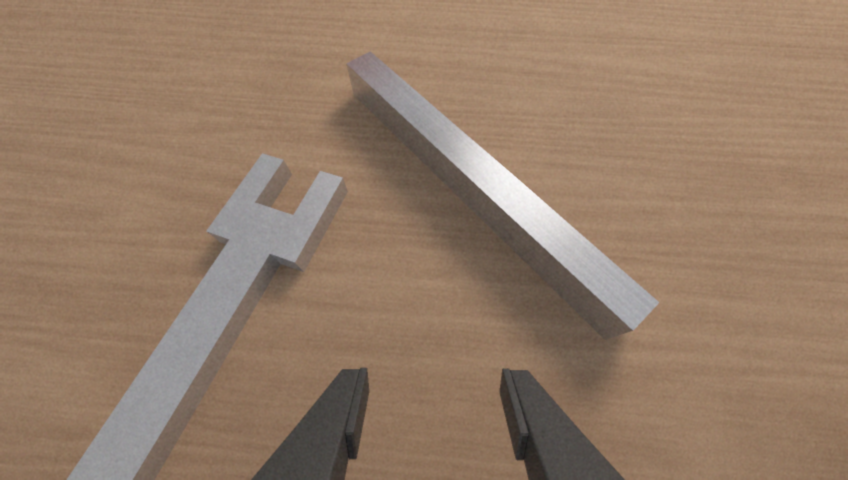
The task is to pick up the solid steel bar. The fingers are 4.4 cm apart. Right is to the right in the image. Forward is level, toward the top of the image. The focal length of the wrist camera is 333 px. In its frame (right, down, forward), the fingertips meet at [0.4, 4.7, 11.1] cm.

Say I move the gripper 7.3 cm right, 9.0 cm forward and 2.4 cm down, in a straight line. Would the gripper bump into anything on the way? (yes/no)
yes

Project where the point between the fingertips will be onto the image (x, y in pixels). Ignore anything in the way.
[572, 192]

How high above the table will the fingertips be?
2.2 cm
